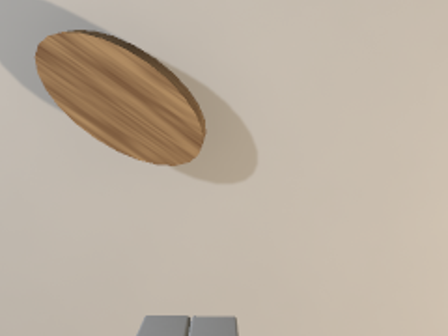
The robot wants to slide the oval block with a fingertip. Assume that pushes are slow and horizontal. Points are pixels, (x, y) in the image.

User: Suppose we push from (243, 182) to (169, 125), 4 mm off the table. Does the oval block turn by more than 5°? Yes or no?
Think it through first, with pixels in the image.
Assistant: In the image, it goes mostly left.
The center of mass is at (125, 97).
The push's line passes through the center of mass.
Pushing left, through the center of mass, slides it with almost no turn.
Answer: No
